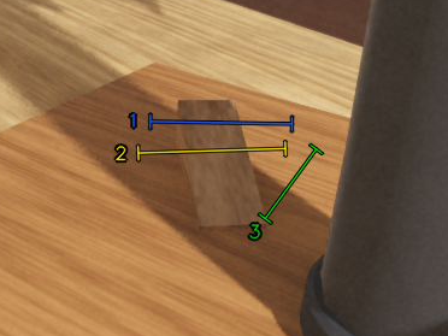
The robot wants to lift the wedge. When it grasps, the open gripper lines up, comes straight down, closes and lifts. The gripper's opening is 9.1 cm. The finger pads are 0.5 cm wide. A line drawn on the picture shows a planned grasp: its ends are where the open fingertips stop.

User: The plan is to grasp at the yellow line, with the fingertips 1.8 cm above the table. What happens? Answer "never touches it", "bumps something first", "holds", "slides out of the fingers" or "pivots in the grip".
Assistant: holds
